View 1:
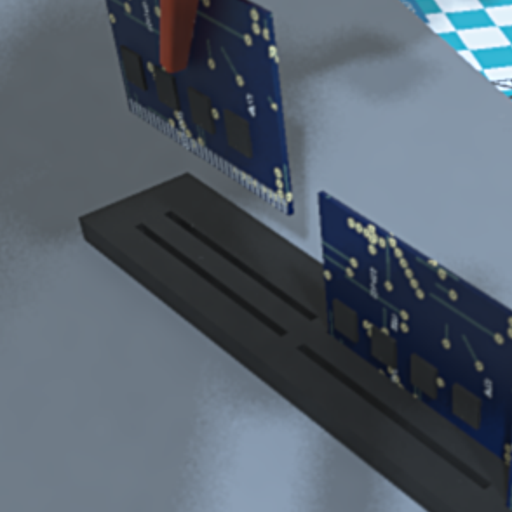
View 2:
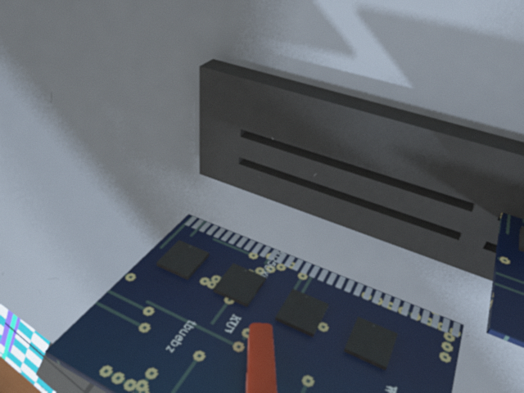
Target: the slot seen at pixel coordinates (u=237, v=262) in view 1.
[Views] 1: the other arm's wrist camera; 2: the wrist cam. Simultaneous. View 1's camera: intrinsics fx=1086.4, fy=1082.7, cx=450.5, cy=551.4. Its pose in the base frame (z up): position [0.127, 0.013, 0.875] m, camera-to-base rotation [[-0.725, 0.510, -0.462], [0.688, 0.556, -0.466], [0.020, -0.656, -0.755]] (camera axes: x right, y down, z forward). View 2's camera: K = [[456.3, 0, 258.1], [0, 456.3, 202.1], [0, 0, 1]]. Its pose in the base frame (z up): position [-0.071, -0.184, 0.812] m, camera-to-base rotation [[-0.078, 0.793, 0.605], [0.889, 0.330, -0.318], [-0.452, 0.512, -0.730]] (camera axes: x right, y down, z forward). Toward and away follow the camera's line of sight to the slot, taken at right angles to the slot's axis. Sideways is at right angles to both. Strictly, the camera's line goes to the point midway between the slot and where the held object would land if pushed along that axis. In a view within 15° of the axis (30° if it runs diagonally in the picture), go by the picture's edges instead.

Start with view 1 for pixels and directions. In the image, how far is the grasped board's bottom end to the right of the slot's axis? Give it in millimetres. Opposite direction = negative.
-3.3

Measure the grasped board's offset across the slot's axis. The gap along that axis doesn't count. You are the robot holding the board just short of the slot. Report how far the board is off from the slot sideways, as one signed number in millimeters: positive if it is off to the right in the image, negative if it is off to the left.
-3.3 mm

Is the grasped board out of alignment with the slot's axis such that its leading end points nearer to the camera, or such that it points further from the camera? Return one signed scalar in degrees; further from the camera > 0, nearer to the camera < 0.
0

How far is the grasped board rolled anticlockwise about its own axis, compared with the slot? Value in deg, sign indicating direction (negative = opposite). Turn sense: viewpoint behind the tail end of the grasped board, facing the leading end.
0

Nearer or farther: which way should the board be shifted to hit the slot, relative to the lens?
Farther

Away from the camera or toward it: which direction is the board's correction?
Away from the camera.
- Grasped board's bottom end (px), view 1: (207, 159)
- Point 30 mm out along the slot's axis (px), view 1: (221, 159)
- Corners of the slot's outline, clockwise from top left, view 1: (163, 214), (171, 211), (318, 316), (310, 320)
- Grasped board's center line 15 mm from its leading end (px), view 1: (197, 99)
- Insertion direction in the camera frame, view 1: [-0.02, 0.66, 0.75]
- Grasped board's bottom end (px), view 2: (312, 265)
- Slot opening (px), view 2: (347, 167)
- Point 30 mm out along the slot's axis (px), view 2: (305, 228)
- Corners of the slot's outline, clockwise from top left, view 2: (241, 129), (474, 203), (470, 211), (241, 137)
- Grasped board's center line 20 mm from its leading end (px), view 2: (273, 330)
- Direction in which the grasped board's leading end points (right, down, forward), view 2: [0.45, -0.52, 0.72]
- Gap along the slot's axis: 33.8 mm
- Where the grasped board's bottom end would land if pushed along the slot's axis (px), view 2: (356, 190)
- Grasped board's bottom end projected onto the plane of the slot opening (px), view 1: (226, 278)
